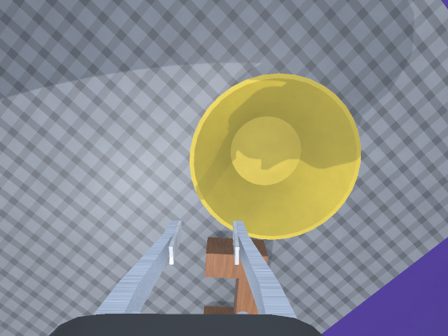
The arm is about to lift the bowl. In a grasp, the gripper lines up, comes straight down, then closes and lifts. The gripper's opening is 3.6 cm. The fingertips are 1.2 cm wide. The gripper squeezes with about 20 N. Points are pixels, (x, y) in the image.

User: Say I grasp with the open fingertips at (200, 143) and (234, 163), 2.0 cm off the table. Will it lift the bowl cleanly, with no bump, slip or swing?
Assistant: No
